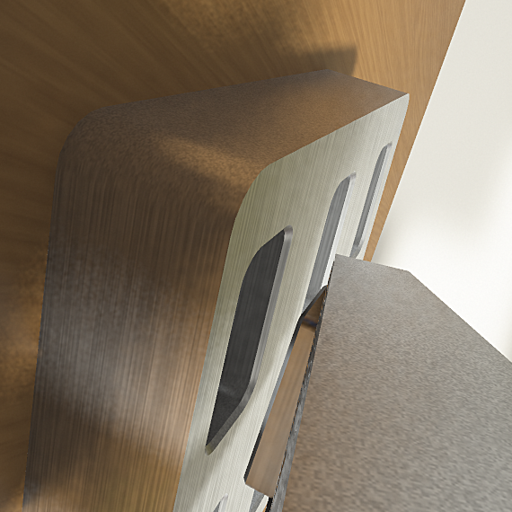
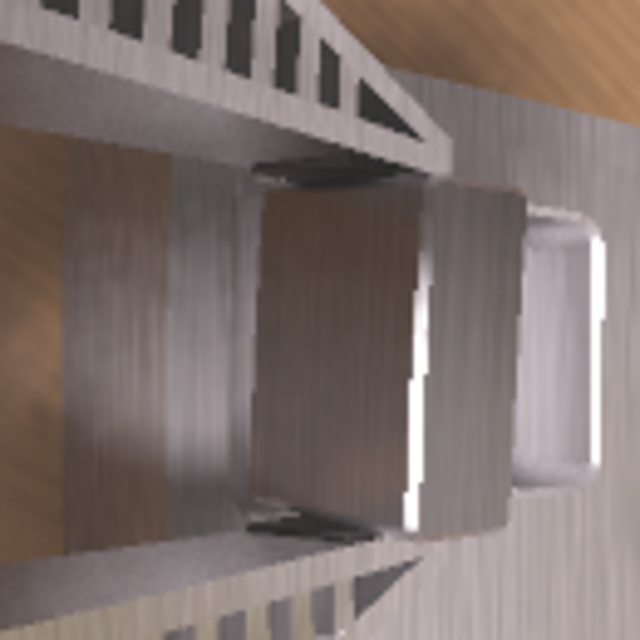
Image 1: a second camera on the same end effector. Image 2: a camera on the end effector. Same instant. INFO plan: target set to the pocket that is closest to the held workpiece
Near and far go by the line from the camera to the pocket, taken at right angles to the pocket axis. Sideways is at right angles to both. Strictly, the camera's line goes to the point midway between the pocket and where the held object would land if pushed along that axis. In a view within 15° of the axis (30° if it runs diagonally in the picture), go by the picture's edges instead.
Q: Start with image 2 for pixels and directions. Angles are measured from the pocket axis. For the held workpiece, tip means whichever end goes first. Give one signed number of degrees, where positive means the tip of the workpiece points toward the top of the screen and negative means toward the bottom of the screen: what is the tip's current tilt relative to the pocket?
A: 4

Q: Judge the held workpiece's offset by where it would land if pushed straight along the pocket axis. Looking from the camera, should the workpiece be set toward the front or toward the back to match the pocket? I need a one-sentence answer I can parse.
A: It should be set toward the back.

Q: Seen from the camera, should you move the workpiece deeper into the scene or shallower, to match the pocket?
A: Deeper

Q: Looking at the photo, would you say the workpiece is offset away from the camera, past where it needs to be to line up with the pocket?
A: No
